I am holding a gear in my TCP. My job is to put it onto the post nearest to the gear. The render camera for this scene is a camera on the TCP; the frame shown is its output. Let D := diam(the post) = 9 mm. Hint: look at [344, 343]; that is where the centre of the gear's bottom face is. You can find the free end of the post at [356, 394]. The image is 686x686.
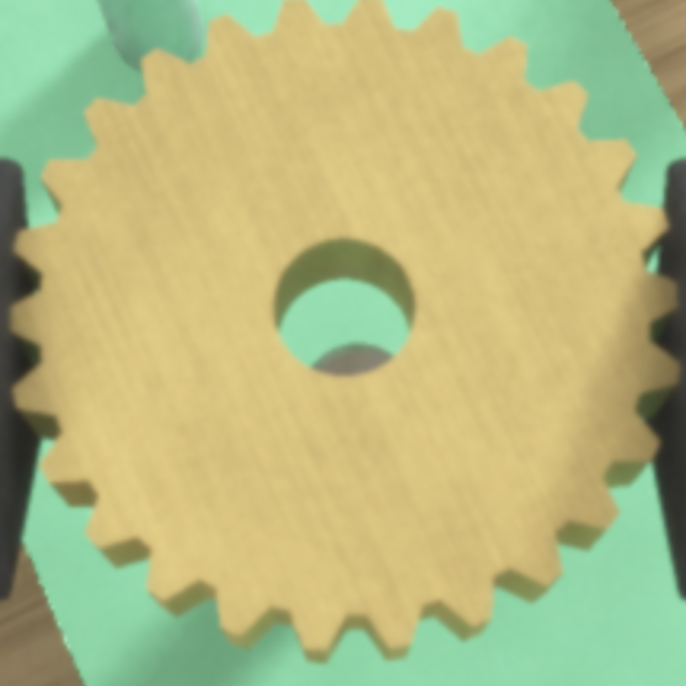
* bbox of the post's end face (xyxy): [311, 351, 401, 438]
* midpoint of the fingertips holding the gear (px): [344, 293]
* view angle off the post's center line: 14.4°
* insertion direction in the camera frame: [0.06, 0.31, 0.95]
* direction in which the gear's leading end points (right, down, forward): [0.00, 0.28, 0.96]

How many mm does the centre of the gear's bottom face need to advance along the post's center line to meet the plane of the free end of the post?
Unclear from nearly end-on: roughly 0 to 14 mm. A side view would settle it.
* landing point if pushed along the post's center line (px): [351, 377]

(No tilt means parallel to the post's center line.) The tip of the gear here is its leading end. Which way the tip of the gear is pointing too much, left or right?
It points too much to the left.

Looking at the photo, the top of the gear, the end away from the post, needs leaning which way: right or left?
left

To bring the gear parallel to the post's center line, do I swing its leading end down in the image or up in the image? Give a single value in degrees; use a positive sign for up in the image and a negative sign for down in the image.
-2.1

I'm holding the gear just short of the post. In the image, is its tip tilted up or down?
Up

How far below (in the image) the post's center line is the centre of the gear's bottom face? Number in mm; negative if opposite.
-1.4
